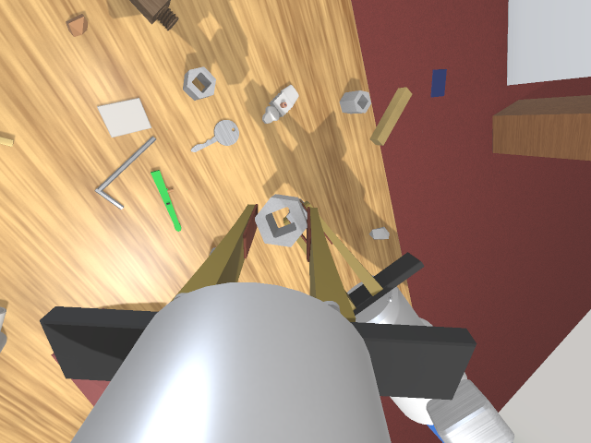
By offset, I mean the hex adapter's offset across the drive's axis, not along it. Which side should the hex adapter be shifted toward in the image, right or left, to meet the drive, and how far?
Right, 9.1 mm
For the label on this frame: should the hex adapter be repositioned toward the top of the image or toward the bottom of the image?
Bottom
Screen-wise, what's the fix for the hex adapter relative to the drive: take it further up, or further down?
Take it further down on the screen.
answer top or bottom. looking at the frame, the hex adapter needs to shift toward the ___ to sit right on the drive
bottom
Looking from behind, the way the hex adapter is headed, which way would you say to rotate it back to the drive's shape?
Counterclockwise.
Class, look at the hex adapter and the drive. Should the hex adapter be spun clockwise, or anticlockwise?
anticlockwise
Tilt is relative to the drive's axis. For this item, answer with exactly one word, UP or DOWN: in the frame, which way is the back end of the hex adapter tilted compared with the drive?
DOWN
